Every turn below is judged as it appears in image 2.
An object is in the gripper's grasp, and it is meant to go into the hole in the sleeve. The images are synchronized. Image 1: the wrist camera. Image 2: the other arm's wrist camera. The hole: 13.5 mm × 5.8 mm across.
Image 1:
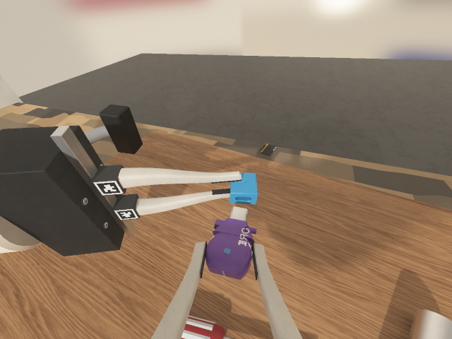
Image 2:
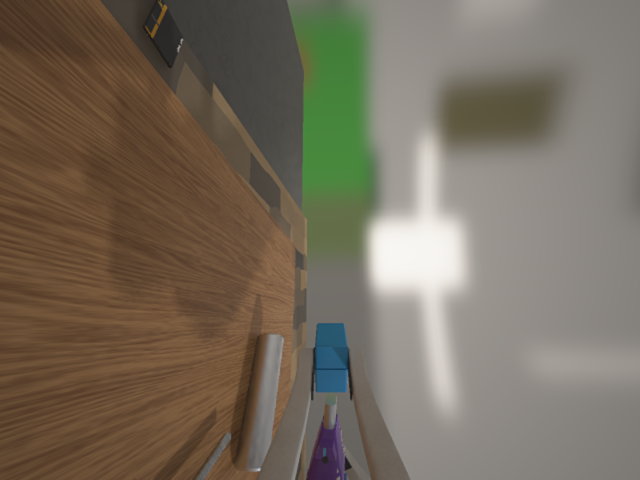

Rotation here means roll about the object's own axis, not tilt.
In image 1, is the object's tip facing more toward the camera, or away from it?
away
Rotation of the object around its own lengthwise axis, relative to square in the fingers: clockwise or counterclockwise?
clockwise
